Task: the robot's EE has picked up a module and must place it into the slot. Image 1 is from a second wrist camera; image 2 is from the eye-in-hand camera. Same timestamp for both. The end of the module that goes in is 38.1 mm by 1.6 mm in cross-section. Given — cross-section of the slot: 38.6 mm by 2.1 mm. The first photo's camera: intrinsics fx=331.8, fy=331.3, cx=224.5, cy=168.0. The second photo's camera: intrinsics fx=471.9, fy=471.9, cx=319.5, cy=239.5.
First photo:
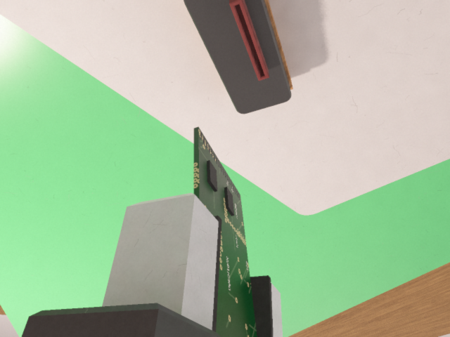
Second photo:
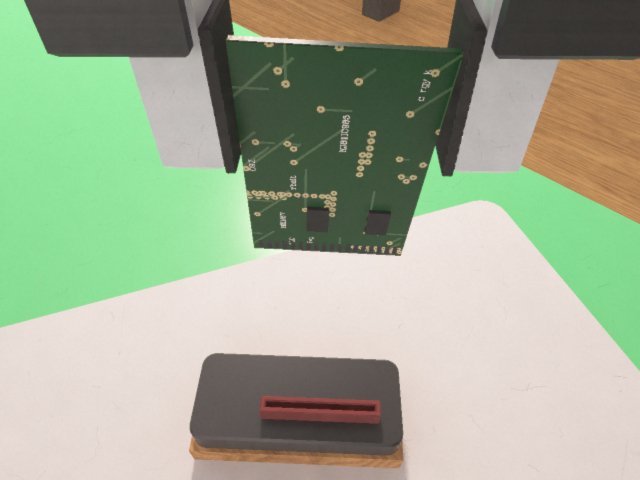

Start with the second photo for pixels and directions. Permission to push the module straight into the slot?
Not yet. Tilt the module's rear end 4° further from the camera, pivoting on its tip. Shift the module 0.8 mm to the left and 14.9 mm nearer to the camera. Then push it straight in.
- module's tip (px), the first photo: (219, 164)
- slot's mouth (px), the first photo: (251, 44)
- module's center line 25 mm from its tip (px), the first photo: (224, 227)
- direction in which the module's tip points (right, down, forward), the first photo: [-0.06, -0.74, 0.67]
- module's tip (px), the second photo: (327, 250)
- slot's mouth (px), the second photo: (320, 405)
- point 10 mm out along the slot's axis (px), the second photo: (320, 394)
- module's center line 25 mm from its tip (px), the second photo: (333, 184)
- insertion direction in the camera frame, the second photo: [-0.01, 0.65, 0.76]
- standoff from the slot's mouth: 68.1 mm
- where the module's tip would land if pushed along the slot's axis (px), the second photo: (323, 366)
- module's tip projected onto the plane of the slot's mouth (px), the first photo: (220, 53)
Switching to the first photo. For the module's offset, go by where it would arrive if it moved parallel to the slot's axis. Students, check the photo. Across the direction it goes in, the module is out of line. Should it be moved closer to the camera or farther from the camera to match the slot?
Closer
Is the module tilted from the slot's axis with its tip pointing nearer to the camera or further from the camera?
further
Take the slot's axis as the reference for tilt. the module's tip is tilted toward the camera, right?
no
